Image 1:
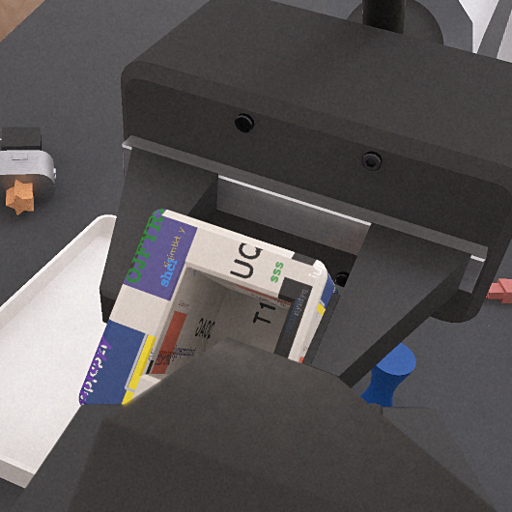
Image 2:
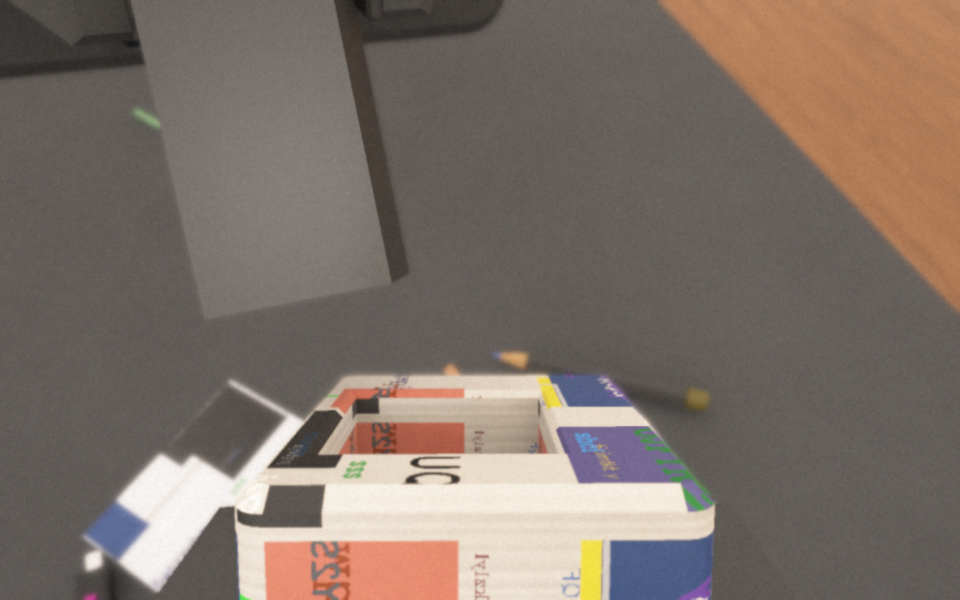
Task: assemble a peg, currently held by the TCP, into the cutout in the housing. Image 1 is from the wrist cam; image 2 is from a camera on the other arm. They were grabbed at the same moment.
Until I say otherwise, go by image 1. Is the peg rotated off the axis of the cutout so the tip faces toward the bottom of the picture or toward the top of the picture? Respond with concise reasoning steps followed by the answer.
Tip at (261, 412)
50 mm back along its center line: (261, 489)
If it were straight, that would be at (172, 443)
The difference has a component of 45.4 px toward the bottom of the picture
At about 11.16 px/mm, that's 45.4 / 11.16 = 4.1 mm
Its tail end leans asin(4.1 / 50) = 5° that way, so its tip points toward the top of the picture
Final answer: up
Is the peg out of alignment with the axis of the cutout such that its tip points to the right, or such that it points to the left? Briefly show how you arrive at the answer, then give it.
Tip at (261, 412)
50 mm back along its center line: (261, 489)
If it were straight, that would be at (172, 443)
The difference has a component of 88.3 px to the right
At about 10.34 px/mm, that's 88.3 / 10.34 = 8.5 mm
Its tail end leans asin(8.5 / 50) = 10° that way, so its tip points to the left
Final answer: left
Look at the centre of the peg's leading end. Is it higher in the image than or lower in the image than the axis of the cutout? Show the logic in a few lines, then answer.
Tip at (261, 412), cutout at (217, 338)
Gap along the axis ≈ 12.3 mm
Pushed straight in, it lands at (273, 407)
Its miss has a component of 69.6 px toward the bottom of the picture
Scale that way ≈ 5.43 px/mm
Offset = 69.6 / 5.43 = 12.8 mm
Final answer: lower
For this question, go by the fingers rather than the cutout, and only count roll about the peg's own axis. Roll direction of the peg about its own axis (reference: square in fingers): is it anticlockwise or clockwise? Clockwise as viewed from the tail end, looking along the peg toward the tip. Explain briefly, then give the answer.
Across its tip, its midline runs from (207, 392) to (316, 431)
Square in the fingers, that would run from (203, 411) to (319, 412)
So it's rolled about 19° clockwise
Final answer: clockwise
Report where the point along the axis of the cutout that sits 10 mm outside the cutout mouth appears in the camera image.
(203, 335)
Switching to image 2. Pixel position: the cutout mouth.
(443, 416)
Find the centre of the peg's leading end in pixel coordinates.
(319, 293)
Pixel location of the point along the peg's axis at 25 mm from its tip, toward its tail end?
(272, 76)
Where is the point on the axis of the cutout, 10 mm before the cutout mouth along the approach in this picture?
(442, 323)
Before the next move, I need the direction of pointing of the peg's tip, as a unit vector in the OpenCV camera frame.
[0.19, 0.98, 0.09]
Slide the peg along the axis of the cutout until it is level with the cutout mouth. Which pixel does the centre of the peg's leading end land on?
(322, 397)
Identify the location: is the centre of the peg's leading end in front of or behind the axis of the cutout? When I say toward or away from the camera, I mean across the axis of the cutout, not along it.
behind
